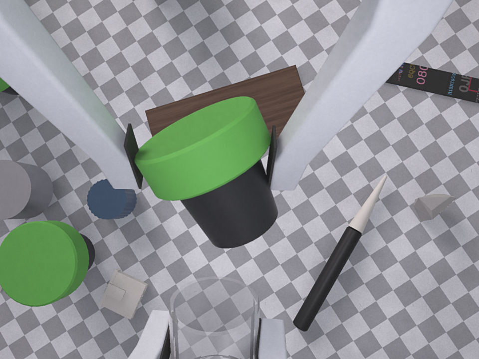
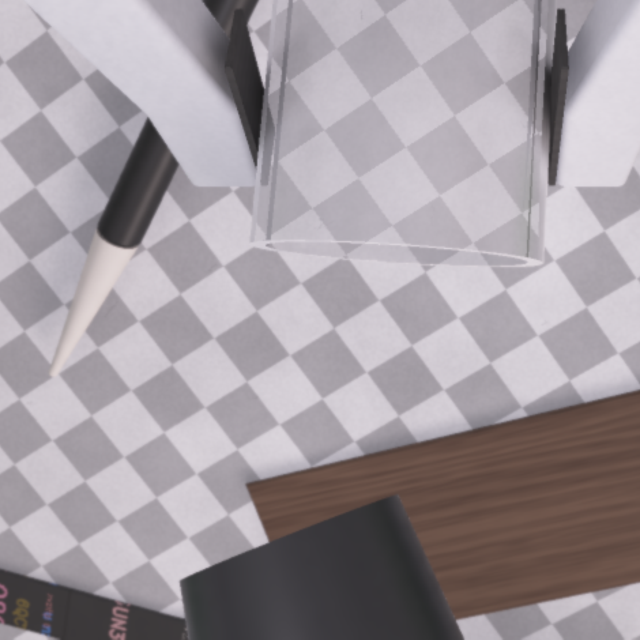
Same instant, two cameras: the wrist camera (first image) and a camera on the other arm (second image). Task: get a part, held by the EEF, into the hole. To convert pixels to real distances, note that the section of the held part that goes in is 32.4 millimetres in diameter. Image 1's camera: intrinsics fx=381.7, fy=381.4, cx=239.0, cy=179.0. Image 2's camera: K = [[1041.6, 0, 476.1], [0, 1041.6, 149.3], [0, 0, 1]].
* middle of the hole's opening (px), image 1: (214, 302)
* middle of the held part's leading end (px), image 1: (243, 223)
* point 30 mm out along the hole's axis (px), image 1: (214, 238)
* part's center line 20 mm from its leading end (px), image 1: (221, 180)
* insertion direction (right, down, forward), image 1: [-0.02, 0.94, 0.35]
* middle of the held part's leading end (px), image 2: (291, 536)
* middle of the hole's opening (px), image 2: (397, 254)
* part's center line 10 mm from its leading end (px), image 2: (316, 618)
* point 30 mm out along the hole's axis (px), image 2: (379, 500)
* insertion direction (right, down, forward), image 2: [0.06, -0.98, 0.17]
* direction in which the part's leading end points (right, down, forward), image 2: [-0.36, -0.89, 0.29]
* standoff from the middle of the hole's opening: 35.5 mm
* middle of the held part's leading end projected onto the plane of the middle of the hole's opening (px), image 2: (316, 251)
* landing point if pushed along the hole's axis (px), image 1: (241, 300)
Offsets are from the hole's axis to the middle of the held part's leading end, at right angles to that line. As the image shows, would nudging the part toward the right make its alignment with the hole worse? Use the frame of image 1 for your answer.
Yes
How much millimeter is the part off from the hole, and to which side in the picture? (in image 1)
11.3 mm to the right
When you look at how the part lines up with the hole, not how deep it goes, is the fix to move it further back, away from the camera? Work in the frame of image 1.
No
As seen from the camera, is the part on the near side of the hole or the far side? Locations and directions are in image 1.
far
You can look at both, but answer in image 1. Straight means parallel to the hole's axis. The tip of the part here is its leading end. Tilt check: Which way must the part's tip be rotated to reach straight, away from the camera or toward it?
The tip must be rotated 4° toward the camera.
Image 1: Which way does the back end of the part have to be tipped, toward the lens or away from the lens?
Away from the lens
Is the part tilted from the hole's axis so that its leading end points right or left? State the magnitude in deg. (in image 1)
25° right
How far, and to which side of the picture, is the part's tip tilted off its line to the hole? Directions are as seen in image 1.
25° to the right
